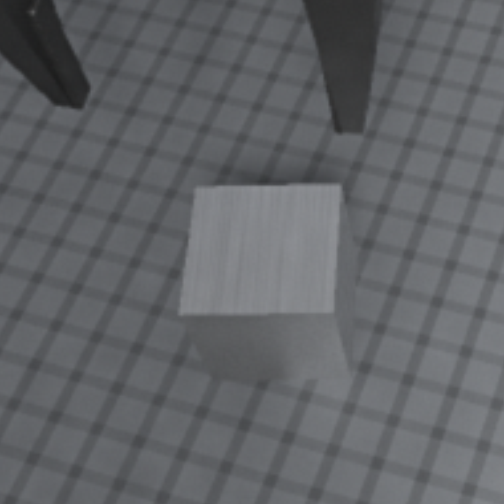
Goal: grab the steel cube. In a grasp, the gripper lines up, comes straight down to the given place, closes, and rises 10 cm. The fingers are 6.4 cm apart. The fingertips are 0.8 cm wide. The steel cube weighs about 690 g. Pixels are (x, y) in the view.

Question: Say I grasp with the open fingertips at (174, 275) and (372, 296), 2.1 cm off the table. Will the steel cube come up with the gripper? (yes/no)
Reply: yes
